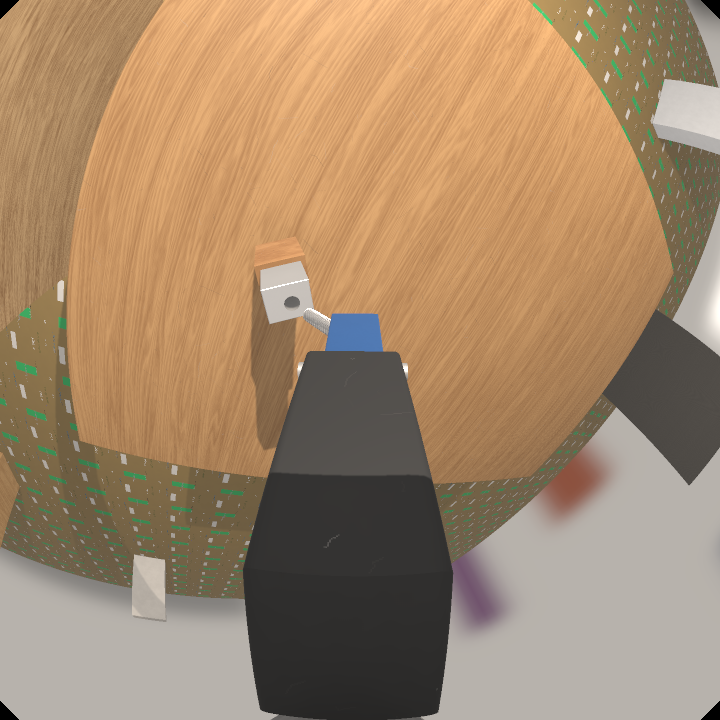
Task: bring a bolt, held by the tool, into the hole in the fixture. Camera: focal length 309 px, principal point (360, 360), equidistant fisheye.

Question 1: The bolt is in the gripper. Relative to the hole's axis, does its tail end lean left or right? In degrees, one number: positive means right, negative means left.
20.0
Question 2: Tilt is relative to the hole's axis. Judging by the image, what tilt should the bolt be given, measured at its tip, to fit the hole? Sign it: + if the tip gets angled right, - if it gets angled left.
20.0°
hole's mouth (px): (292, 303)
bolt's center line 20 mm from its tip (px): (327, 326)
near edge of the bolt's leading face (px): (307, 308)
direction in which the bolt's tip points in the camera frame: [-0.59, -0.42, 0.69]
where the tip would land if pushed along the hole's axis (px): (304, 300)
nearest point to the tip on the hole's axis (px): (295, 317)
